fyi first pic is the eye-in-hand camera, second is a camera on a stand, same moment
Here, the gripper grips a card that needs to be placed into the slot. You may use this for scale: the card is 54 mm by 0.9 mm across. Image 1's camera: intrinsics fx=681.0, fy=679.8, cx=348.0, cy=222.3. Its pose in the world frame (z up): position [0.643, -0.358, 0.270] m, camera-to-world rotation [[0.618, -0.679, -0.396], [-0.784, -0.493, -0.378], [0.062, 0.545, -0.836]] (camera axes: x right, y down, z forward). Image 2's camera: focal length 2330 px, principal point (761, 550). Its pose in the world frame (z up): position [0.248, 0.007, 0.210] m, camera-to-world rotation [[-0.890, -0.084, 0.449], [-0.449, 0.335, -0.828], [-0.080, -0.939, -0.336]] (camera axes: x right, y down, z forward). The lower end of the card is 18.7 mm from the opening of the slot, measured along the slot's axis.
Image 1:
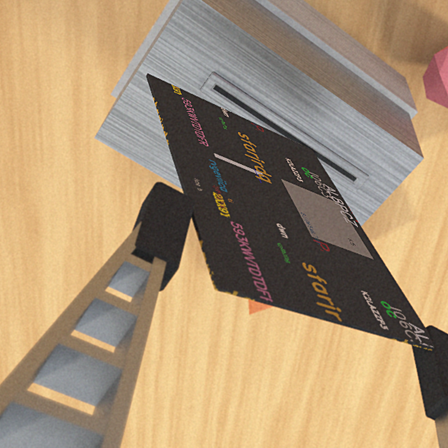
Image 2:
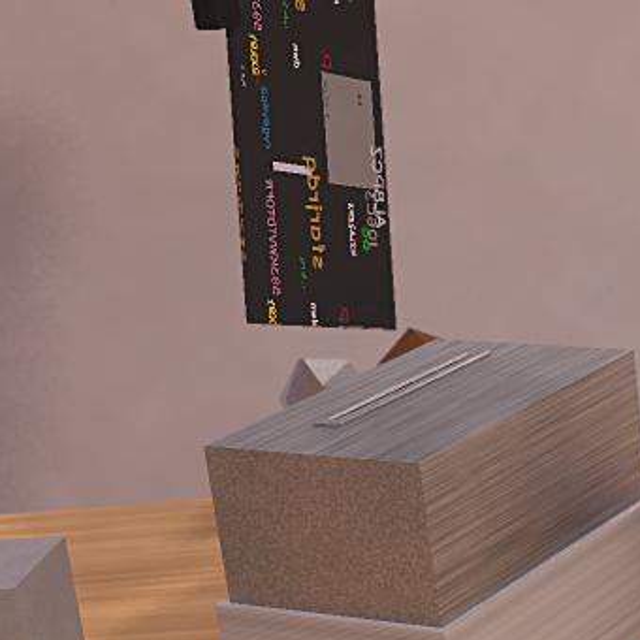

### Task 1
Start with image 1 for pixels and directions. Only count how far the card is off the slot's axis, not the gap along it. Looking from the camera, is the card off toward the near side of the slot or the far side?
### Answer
Near side
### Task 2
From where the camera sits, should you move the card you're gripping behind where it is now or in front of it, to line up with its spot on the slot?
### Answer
Behind
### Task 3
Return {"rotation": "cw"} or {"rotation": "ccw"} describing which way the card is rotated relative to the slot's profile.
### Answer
{"rotation": "ccw"}
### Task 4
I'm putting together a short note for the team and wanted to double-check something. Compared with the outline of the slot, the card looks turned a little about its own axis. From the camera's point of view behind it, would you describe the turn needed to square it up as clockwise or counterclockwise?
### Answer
Clockwise
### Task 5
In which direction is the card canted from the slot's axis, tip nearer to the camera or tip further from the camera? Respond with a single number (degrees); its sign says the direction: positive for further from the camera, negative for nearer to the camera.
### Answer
-2
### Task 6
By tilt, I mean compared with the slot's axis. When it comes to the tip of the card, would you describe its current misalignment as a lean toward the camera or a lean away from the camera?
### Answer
Toward
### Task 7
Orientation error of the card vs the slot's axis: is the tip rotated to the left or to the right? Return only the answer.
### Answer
Left
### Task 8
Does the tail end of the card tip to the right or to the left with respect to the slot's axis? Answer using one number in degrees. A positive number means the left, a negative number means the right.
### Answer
-18
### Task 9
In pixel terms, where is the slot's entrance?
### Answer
(288, 136)
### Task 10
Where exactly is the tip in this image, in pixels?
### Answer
(235, 115)
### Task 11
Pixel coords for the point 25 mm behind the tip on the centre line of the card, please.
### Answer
(258, 160)
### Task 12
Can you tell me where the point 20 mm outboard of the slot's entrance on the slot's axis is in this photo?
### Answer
(287, 166)
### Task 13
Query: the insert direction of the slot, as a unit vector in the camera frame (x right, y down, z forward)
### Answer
[-0.06, -0.54, 0.84]
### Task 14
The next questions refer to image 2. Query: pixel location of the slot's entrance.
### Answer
(405, 384)
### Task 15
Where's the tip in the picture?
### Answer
(325, 327)
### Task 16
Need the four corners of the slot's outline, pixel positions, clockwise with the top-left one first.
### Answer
(332, 417), (466, 353), (472, 353), (338, 417)
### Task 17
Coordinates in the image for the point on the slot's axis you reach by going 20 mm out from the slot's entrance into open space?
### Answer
(393, 299)
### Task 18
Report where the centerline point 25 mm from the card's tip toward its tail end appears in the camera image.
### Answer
(317, 213)
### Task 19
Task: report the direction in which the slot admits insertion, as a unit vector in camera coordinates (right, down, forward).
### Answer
[0.08, 0.94, 0.34]
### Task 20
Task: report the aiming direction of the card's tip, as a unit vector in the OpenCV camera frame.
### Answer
[0.06, 1.00, 0.04]
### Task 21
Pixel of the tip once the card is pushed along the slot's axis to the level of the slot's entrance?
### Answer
(337, 408)
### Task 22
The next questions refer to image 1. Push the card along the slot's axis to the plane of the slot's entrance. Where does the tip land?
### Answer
(240, 90)
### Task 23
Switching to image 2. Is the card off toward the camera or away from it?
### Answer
toward
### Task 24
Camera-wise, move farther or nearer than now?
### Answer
Farther
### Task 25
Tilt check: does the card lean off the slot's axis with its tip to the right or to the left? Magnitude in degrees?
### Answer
4° left
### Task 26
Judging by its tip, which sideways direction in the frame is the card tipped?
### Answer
Left
